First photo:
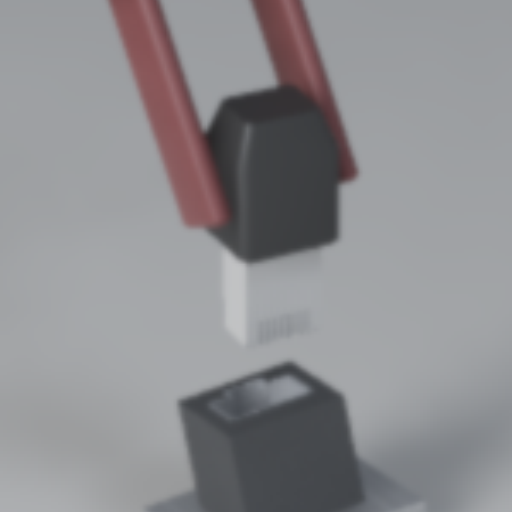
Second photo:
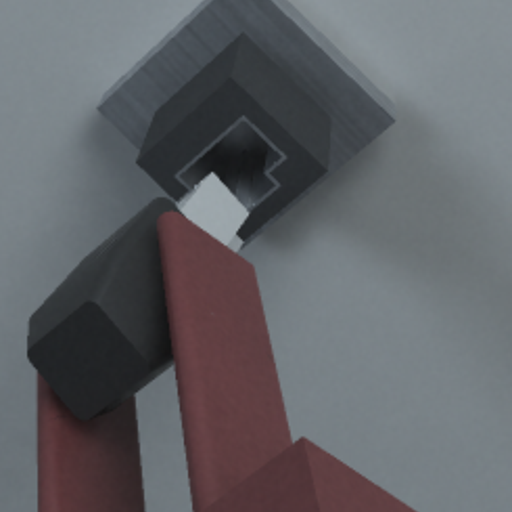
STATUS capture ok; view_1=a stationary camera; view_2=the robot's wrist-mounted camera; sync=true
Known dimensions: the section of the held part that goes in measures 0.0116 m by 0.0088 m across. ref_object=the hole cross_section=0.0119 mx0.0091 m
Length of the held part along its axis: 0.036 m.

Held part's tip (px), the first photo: (273, 329)
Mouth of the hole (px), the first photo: (260, 397)
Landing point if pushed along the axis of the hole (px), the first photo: (285, 389)
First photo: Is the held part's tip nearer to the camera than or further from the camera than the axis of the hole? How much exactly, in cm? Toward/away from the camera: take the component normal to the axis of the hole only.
Further, 0.1 cm
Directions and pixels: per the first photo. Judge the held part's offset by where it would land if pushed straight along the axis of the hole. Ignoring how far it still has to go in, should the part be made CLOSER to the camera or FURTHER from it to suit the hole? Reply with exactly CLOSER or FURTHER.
CLOSER
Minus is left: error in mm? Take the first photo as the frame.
4 mm
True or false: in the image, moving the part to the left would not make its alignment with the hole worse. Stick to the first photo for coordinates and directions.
True
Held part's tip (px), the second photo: (199, 218)
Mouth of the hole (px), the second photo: (230, 166)
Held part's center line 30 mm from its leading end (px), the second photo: (108, 334)
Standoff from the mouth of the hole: 0.9 cm
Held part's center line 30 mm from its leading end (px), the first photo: (271, 140)
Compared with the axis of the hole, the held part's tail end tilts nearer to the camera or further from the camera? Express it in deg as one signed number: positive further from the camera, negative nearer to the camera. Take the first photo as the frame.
-7
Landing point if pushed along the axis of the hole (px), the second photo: (208, 184)
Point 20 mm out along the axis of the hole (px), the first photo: (234, 269)
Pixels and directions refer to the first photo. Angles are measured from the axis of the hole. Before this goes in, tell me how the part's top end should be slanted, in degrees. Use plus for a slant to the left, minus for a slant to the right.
+9°
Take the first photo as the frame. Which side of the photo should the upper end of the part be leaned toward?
The left.
